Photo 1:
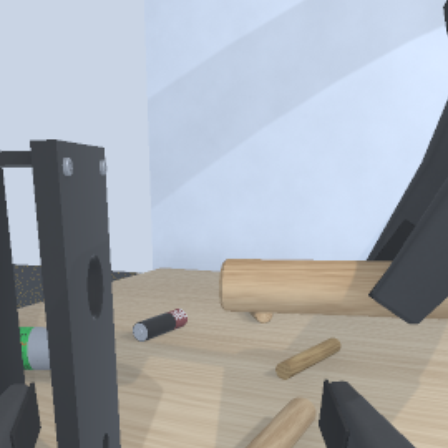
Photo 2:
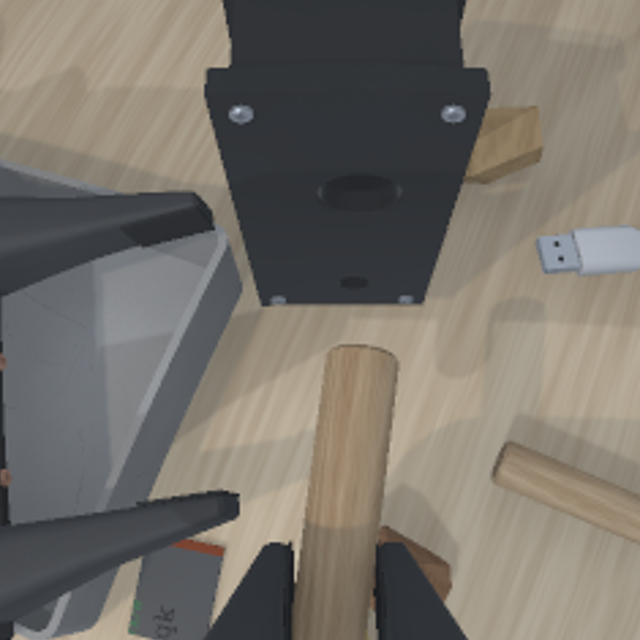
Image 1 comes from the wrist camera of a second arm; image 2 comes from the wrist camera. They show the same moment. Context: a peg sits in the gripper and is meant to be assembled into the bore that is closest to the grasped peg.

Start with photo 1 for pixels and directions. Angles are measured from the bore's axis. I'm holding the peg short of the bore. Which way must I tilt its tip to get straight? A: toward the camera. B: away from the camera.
A
